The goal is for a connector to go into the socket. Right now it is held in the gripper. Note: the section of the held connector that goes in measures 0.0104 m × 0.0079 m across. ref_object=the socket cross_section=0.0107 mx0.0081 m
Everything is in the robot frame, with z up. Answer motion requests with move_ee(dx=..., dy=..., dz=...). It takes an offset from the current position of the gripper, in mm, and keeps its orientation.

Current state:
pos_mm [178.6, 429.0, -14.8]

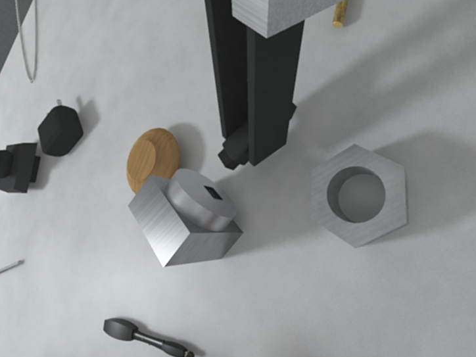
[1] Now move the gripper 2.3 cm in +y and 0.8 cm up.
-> move_ee(dx=0.0, dy=23.0, dz=8.0)
